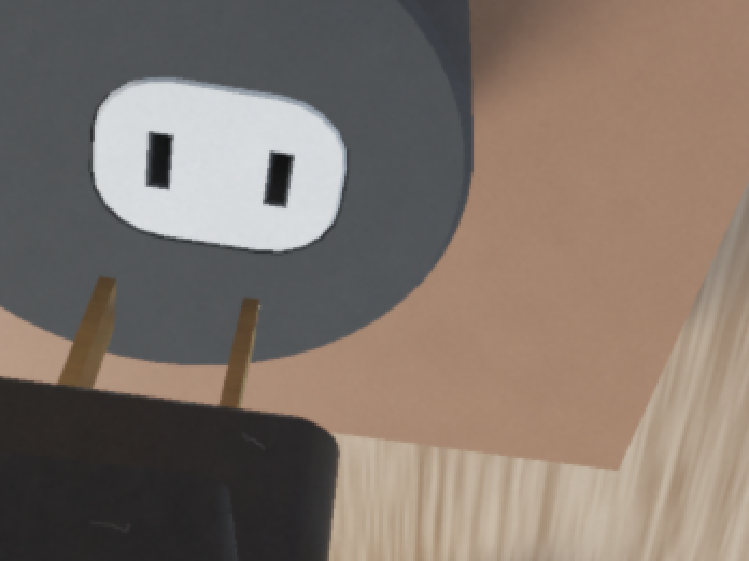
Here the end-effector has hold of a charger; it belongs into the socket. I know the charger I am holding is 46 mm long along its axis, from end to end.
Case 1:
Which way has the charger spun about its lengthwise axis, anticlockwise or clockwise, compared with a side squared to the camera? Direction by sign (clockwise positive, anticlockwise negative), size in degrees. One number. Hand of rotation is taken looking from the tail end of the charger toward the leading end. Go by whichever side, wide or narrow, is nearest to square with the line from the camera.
-8

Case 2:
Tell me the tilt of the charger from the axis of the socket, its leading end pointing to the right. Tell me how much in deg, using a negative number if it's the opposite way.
0

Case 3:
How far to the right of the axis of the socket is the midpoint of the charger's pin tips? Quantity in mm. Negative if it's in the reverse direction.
+0.1

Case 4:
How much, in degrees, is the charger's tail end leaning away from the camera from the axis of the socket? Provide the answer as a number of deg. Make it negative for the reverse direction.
0

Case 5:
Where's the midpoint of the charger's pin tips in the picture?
[178, 310]

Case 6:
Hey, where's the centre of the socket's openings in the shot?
[219, 170]

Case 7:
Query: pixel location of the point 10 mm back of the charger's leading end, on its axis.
[154, 395]

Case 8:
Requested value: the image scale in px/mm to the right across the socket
9.5

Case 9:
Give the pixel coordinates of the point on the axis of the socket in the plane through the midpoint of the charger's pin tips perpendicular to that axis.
[178, 309]

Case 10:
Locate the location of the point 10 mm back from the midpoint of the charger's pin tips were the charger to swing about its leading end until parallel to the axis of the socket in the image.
[154, 395]

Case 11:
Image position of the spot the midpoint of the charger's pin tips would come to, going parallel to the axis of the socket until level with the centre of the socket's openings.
[219, 170]
